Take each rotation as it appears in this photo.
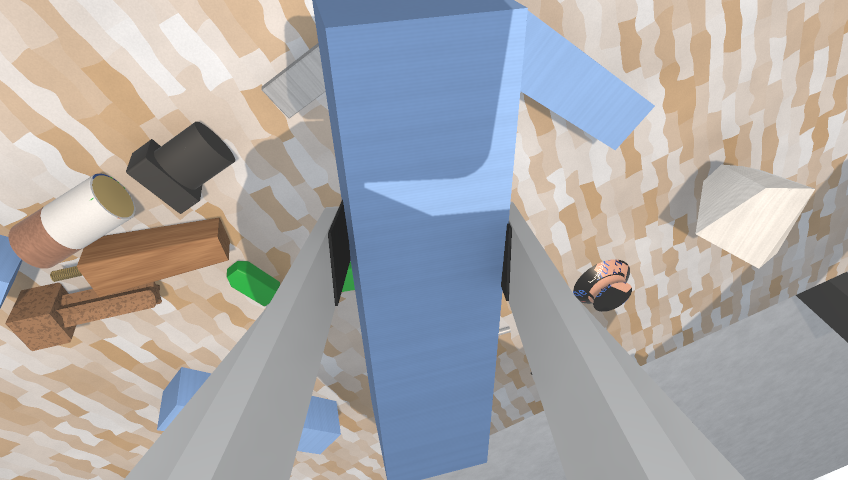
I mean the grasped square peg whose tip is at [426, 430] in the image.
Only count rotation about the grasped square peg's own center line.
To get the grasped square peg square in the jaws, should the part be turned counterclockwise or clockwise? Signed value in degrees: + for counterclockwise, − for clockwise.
-13
